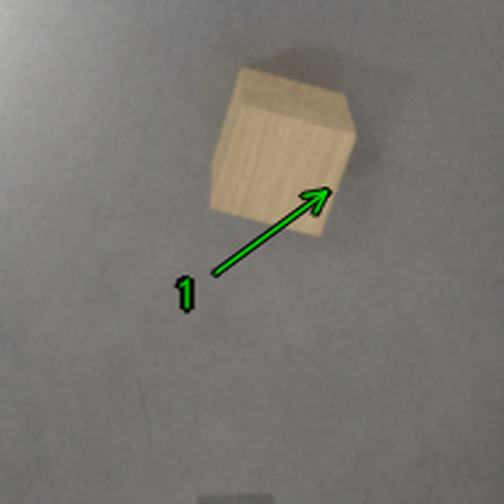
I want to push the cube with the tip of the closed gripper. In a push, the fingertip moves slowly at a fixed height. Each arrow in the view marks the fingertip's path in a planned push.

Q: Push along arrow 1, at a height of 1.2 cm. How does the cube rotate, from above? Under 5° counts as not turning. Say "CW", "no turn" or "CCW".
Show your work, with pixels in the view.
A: The push goes from [215, 273] to [326, 192].
In the view, it goes mostly right.
The center of mass is at [279, 149]. Projected to the push's height, it's at [278, 143].
The push's line passes below the center of mass.
Pushing right, below the center of mass, turns it counterclockwise.
Answer: CCW
